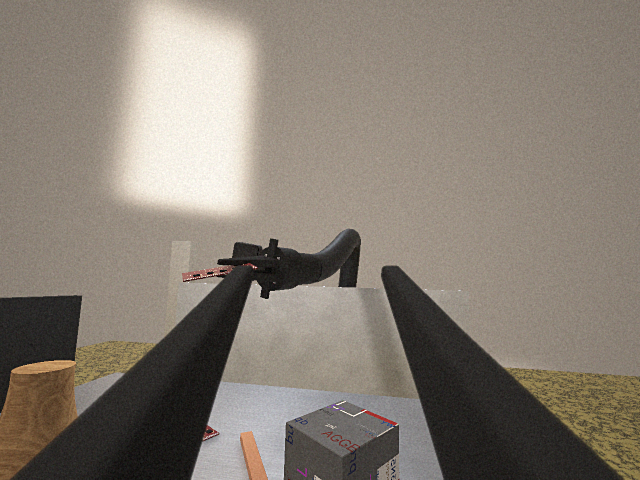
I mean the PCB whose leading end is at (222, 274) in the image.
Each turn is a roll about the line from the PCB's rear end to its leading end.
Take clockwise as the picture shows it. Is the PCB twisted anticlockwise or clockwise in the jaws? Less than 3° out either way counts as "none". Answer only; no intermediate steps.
anticlockwise

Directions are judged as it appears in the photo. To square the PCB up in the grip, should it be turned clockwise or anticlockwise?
clockwise

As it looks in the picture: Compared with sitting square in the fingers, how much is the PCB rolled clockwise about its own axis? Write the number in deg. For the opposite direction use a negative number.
-17
